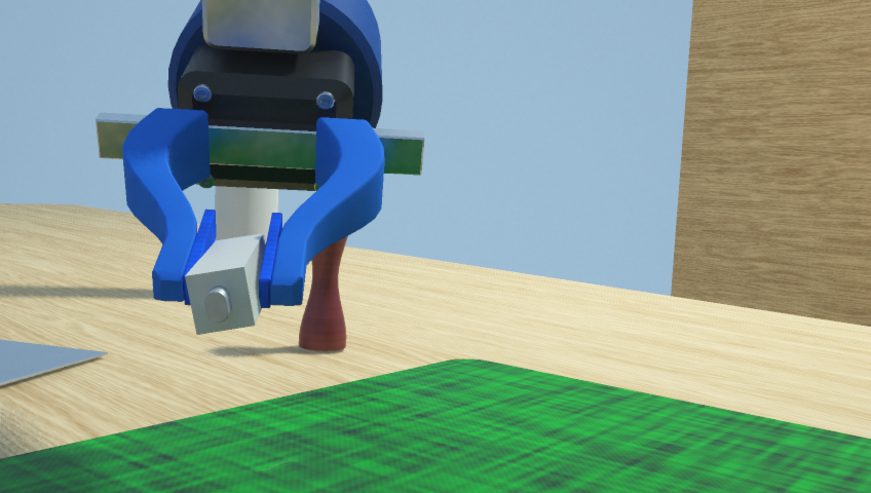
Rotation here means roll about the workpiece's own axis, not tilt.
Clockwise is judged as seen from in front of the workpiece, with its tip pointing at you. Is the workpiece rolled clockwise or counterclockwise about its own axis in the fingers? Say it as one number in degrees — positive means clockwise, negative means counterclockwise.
-12
